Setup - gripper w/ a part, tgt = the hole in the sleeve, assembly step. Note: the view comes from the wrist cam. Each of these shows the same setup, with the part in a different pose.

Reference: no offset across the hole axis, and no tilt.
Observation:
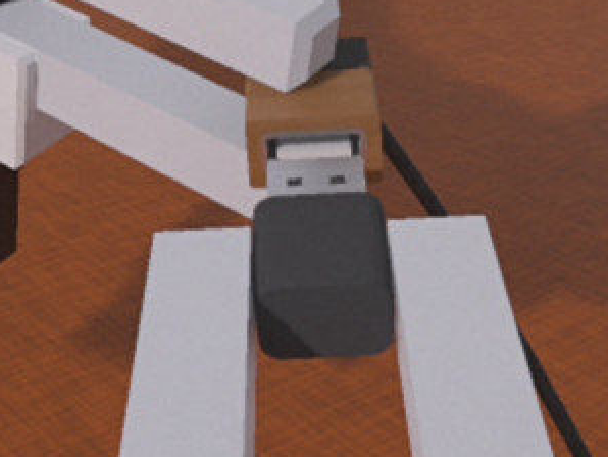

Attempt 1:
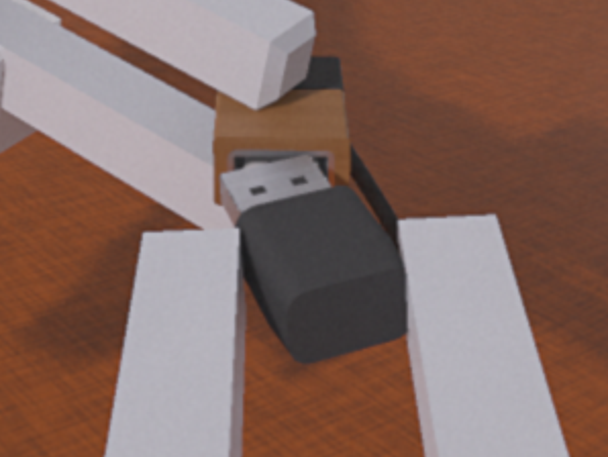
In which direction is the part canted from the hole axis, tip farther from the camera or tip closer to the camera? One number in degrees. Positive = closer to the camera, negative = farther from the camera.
-1.5
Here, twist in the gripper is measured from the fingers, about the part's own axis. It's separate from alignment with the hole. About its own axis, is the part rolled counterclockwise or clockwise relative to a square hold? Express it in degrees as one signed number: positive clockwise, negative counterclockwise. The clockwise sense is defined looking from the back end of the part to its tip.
-0.1
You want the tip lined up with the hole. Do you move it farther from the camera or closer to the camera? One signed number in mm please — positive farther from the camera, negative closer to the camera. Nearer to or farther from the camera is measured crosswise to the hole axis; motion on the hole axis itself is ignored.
+1.0
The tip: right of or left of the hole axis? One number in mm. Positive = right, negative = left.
-2.0

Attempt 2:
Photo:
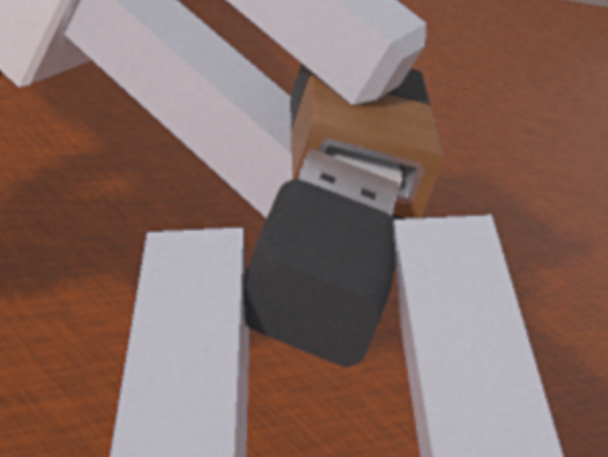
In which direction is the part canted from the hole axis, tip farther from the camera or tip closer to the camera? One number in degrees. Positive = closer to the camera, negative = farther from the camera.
-4.8
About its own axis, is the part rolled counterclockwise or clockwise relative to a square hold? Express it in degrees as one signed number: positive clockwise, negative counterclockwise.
+20.8
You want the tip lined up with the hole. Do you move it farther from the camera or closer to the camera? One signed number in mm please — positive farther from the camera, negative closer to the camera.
+0.7
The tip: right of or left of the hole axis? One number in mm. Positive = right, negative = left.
-2.4

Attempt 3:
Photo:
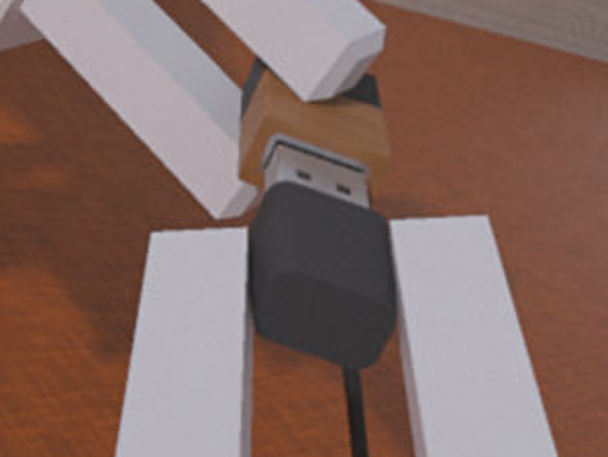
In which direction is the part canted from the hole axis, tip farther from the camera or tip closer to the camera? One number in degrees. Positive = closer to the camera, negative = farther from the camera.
0.0
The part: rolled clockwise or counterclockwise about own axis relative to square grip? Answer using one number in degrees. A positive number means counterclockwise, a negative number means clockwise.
-25.5
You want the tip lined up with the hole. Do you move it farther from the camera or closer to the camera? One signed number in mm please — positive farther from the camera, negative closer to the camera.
+0.1
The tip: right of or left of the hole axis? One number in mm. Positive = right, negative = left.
0.0

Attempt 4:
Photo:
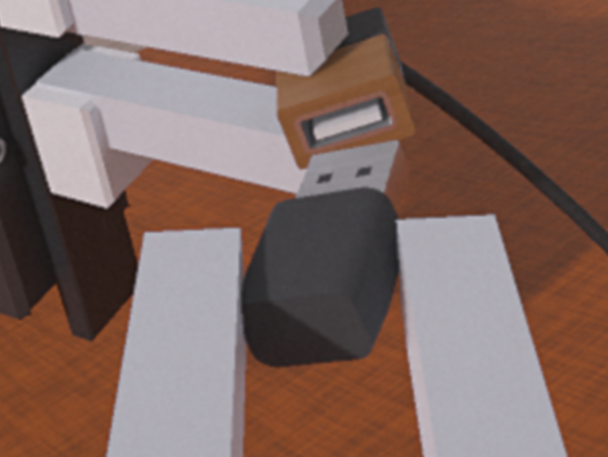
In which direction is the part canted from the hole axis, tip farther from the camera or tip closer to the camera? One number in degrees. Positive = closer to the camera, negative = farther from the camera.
+5.6
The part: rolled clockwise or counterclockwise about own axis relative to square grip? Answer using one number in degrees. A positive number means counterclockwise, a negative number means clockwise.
+19.7
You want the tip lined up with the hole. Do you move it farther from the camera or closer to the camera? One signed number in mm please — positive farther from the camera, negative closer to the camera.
+4.3
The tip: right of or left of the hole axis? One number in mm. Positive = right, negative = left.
+1.4

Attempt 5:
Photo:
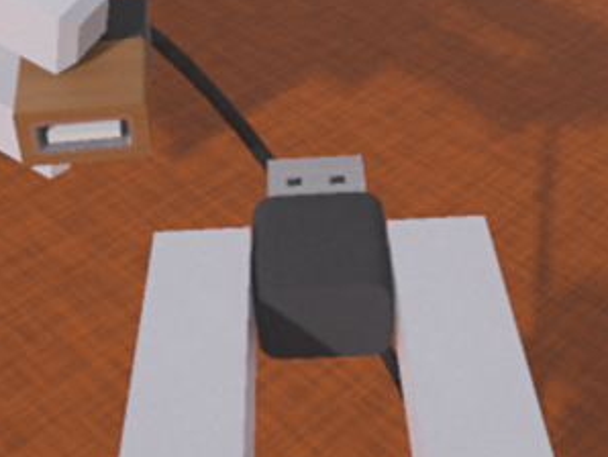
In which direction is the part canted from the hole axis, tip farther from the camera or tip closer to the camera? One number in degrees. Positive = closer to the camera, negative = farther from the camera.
-15.6
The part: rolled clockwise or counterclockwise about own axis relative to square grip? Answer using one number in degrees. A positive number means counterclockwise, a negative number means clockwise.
0.0
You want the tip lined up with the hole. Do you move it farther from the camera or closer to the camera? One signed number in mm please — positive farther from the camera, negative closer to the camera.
+1.9
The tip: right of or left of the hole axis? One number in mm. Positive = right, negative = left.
+30.0

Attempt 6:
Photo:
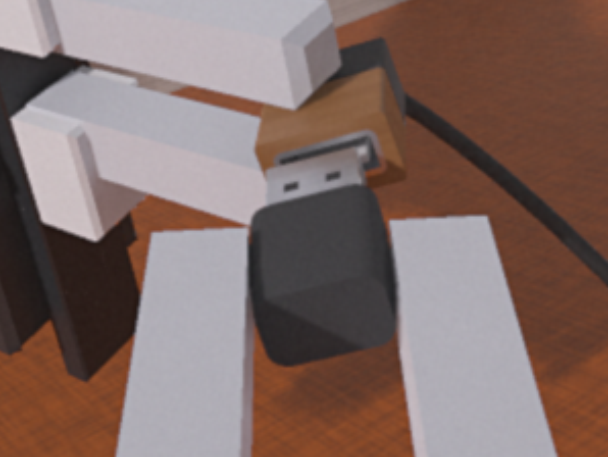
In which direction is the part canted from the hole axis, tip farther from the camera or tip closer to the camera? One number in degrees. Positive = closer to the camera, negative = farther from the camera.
+1.2
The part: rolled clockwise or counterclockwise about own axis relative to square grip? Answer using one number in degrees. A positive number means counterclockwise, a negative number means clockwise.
+12.8
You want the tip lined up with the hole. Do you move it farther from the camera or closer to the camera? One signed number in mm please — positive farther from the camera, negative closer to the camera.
-0.6
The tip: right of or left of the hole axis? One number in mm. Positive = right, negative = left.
-1.7

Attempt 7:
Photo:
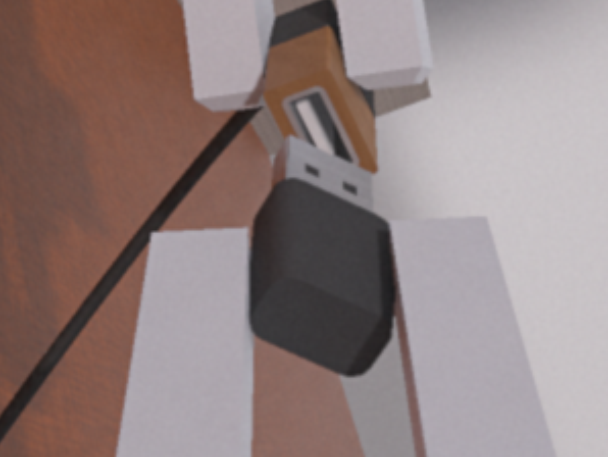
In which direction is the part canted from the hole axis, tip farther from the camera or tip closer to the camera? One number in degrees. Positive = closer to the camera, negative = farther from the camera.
+2.0
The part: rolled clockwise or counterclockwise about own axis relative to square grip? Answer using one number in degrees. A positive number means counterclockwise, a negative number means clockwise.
-30.9
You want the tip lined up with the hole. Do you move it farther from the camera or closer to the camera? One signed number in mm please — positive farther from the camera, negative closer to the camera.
+3.3
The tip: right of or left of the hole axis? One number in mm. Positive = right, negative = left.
+0.3
